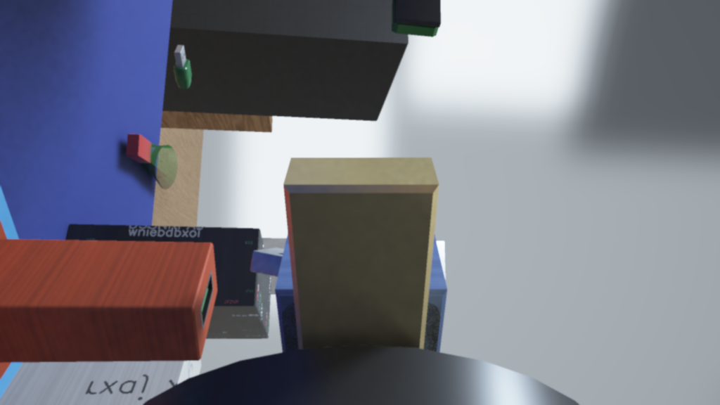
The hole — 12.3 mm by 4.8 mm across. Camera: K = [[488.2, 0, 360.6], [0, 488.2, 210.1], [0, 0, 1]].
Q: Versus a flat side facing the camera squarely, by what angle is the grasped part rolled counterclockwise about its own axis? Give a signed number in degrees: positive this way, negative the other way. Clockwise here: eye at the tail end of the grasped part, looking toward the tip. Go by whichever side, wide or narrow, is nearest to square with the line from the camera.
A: 9
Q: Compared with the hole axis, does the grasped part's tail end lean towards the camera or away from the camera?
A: Towards
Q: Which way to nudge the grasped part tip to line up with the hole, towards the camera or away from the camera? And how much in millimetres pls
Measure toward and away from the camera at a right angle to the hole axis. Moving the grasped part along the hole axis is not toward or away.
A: Away, 6.9 mm
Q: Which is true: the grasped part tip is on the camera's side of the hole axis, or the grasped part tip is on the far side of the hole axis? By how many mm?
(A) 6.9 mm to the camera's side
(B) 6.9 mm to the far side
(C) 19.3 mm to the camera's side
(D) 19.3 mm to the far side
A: A
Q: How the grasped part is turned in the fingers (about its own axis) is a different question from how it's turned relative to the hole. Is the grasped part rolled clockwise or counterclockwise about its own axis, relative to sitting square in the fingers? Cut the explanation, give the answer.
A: Clockwise
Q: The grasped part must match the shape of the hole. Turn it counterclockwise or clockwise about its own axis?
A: Counterclockwise
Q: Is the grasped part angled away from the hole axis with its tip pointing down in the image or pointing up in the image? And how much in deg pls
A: Up, 10 deg
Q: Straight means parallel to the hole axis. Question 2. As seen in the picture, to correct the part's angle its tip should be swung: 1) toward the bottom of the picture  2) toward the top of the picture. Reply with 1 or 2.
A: 1
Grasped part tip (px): (263, 258)
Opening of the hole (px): (207, 298)
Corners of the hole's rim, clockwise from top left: (210, 273), (212, 289), (203, 325), (201, 309)
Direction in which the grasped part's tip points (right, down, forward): [-0.96, -0.15, 0.25]
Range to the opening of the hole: 12.1 cm
